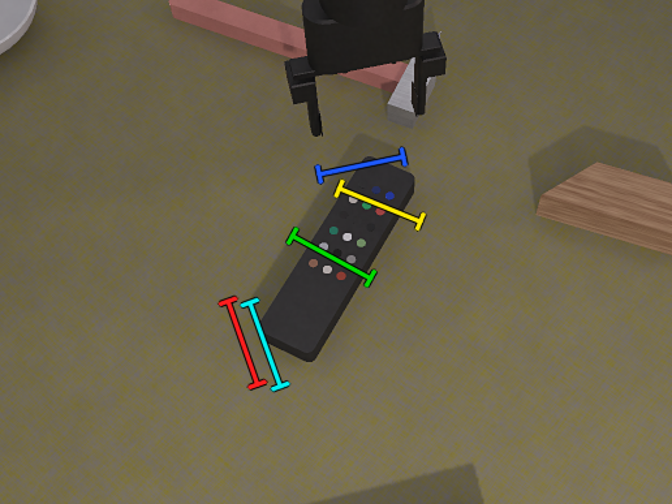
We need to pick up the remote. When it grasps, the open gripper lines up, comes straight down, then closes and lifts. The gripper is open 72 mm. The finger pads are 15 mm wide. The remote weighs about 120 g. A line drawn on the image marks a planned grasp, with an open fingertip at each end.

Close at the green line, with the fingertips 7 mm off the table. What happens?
It's held firmly, and lifts cleanly.
